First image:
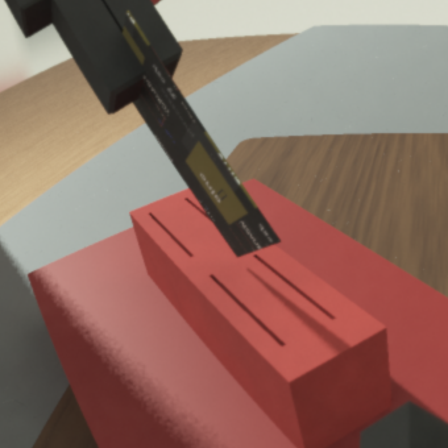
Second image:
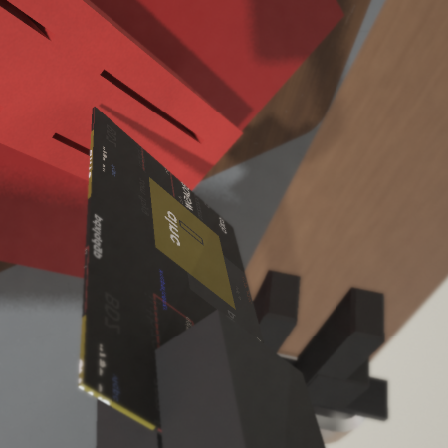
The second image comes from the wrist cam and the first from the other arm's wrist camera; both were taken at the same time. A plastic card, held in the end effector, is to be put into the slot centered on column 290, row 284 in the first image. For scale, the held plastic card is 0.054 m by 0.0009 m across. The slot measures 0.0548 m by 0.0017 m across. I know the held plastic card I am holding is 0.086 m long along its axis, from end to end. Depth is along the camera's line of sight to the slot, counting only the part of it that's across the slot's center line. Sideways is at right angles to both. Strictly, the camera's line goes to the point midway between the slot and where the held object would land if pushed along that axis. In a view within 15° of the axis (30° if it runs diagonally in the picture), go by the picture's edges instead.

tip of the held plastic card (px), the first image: [256, 250]
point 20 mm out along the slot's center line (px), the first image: [282, 236]
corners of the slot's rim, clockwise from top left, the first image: [253, 256], [257, 254], [335, 317], [331, 319]
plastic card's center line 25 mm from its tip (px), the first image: [215, 190]
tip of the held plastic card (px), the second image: [167, 171]
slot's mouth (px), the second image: [159, 111]
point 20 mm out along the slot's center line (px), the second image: [202, 154]
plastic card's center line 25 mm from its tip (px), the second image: [175, 228]
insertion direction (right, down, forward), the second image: [-0.53, -0.69, 0.50]
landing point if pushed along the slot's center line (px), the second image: [132, 134]
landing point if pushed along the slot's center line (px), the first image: [264, 291]
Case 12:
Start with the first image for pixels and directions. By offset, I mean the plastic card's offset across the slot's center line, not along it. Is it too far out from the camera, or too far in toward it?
Too far in toward the camera, 1.5 mm.
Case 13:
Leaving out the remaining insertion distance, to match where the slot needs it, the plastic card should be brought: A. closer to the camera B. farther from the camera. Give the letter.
B
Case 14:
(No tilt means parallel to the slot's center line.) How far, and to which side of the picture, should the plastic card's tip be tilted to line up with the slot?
25° to the left
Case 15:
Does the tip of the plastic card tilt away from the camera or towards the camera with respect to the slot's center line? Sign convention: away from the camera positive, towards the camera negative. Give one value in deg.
-25
